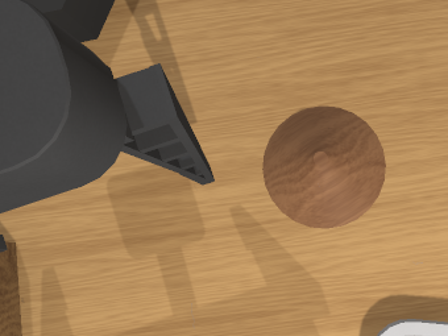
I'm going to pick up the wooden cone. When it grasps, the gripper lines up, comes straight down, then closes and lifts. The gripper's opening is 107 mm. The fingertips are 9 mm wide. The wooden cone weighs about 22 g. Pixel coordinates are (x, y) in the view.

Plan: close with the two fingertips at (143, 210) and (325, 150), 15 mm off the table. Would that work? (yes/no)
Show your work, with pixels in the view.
Way in: a finger hits the wooden cone at (327, 152).
Answer: no
